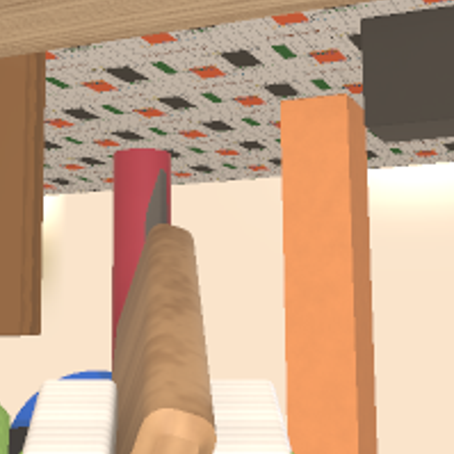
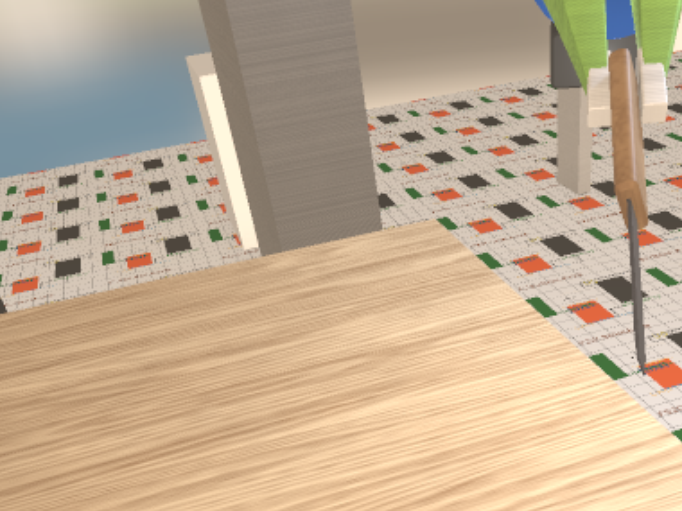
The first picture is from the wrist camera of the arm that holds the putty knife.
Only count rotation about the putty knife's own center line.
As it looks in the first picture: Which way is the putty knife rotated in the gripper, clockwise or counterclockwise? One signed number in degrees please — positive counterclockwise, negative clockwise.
-18

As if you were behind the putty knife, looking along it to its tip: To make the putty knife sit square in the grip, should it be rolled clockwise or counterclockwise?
counterclockwise
